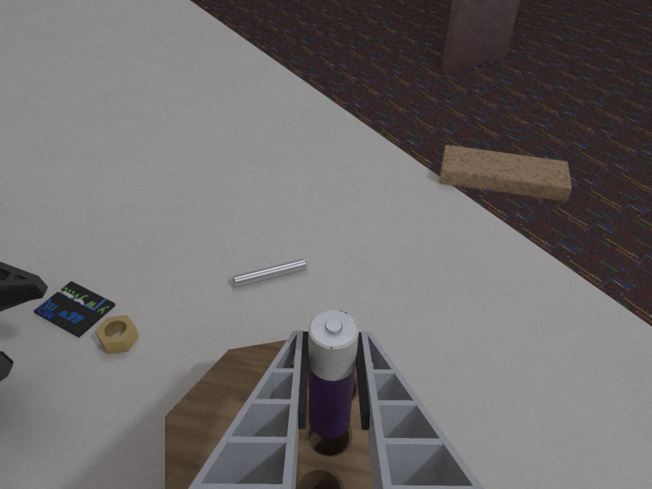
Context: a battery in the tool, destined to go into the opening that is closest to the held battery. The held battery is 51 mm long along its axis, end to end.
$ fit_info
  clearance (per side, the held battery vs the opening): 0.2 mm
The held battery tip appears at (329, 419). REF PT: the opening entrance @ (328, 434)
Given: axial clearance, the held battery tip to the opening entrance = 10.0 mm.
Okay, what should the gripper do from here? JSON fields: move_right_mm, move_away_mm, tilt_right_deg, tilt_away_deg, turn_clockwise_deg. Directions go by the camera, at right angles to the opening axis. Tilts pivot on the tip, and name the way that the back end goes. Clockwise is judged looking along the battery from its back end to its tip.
{"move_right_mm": 0.0, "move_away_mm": 0.0, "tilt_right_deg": 0, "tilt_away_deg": 0, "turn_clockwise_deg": 0}

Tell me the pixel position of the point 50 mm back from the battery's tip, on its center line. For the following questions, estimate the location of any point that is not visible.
(333, 327)

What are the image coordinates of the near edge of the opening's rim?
(328, 454)

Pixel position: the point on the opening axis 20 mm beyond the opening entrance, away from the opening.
(330, 403)

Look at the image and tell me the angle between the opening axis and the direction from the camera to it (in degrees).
29°

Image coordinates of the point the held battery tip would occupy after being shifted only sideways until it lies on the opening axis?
(329, 419)

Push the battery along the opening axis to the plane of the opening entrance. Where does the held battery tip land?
(328, 434)
